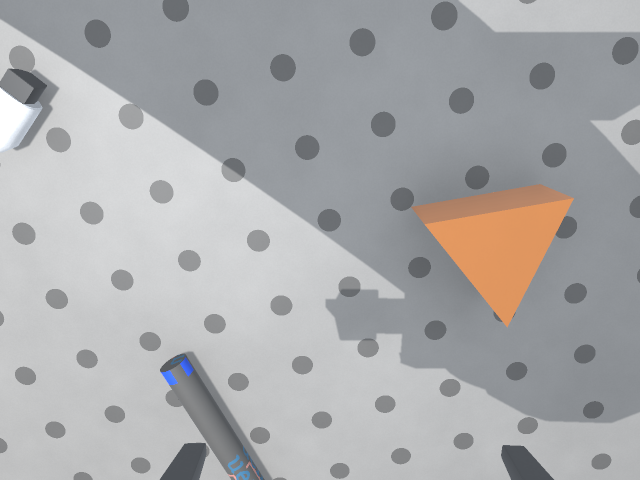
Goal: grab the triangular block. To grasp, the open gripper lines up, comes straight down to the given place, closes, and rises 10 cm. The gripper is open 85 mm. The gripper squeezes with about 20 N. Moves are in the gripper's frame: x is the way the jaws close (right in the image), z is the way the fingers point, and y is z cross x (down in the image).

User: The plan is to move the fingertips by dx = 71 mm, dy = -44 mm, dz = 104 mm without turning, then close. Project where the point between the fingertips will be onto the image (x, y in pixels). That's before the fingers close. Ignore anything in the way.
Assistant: (492, 214)

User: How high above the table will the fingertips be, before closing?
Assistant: 25 mm

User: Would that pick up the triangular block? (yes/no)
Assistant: yes

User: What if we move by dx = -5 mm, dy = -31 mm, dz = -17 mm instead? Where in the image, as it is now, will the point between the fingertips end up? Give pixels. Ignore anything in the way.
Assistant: (342, 392)

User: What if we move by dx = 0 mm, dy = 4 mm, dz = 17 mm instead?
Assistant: (350, 423)

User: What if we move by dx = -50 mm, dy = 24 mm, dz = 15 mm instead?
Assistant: (198, 473)

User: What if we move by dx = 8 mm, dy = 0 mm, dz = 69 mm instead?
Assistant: (362, 333)

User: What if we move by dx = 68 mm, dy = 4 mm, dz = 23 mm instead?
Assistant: (550, 411)

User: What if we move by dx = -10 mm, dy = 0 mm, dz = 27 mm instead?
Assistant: (318, 393)
